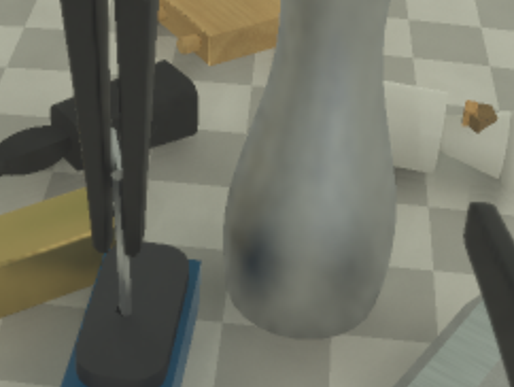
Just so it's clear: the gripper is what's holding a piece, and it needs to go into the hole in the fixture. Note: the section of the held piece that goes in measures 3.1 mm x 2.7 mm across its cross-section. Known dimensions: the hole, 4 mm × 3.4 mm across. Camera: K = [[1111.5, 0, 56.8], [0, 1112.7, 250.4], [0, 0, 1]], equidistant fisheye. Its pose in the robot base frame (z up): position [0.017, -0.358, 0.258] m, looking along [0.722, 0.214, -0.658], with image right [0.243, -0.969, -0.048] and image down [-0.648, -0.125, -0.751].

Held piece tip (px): (126, 312)
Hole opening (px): (123, 310)
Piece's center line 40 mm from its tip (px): (117, 182)
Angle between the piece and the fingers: 3°
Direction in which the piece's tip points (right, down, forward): [0.09, 0.76, 0.65]
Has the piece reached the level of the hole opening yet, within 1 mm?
Yes
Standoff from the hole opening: 0 mm
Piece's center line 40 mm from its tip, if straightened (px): (125, 182)
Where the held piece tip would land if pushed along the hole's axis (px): (126, 313)
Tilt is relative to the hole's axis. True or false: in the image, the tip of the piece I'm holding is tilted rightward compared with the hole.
True
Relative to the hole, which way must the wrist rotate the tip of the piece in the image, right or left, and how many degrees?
Left, 2 degrees
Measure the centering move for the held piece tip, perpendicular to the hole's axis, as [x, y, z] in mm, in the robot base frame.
[0.9, 0.9, 0.0]
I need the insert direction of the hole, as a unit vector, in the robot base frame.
[0.00, 0.00, -1.00]
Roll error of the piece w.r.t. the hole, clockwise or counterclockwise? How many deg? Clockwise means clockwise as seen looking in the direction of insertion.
Hard to tell from this view: probably between 19° clockwise and 38° counterclockwise. A closer look or another angle would help.
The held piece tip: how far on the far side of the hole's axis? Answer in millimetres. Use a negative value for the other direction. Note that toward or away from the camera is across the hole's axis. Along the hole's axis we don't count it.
-1
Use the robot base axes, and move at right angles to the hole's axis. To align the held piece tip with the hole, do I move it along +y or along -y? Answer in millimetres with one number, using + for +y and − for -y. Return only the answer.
1
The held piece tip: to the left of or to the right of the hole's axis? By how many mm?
Right, 1 mm
